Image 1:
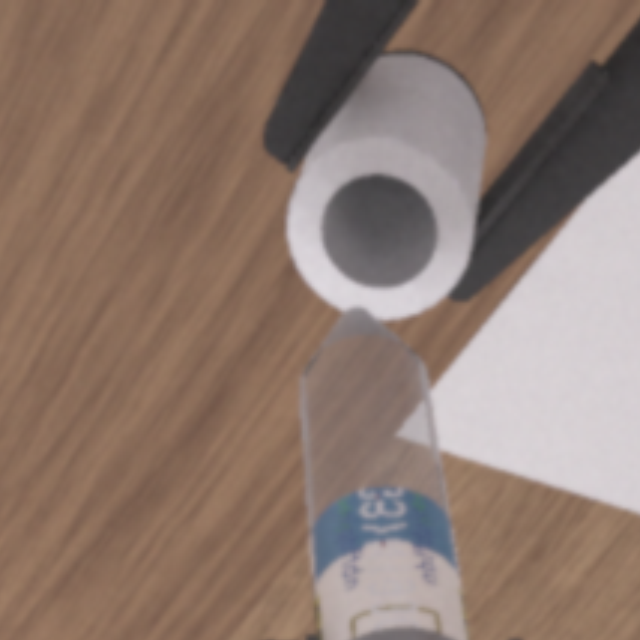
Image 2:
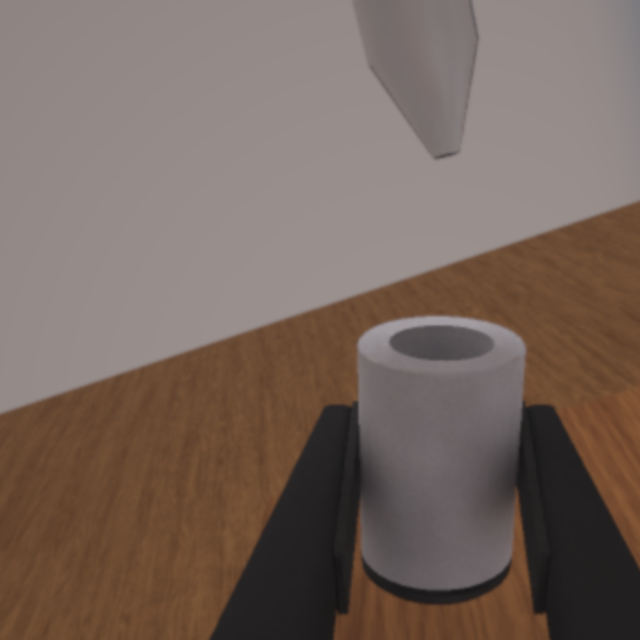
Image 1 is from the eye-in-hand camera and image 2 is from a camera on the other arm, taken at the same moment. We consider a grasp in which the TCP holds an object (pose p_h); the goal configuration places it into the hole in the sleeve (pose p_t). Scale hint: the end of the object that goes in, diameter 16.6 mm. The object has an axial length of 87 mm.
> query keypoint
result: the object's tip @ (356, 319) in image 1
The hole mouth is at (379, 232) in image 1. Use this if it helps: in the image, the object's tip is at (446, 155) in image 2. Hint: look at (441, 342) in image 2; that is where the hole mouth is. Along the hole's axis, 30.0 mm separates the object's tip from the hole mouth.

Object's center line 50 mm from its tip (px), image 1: (386, 583)
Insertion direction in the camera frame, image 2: [-0.02, 0.91, 0.42]
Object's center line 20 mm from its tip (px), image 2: (415, 14)
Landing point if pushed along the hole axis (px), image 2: (441, 342)
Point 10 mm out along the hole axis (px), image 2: (443, 283)
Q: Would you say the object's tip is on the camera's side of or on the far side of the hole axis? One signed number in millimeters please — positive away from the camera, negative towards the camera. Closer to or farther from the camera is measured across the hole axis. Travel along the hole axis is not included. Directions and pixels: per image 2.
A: -0.1
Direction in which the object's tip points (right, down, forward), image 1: [-0.07, -0.76, 0.64]
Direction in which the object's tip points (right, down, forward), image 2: [0.23, 0.89, 0.38]
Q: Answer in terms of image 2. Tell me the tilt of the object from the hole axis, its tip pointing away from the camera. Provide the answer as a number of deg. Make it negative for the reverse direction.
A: -2
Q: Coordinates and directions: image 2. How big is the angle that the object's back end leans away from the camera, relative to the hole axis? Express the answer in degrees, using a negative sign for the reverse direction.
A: 2
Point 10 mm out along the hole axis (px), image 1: (372, 259)
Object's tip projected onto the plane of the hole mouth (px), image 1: (379, 232)
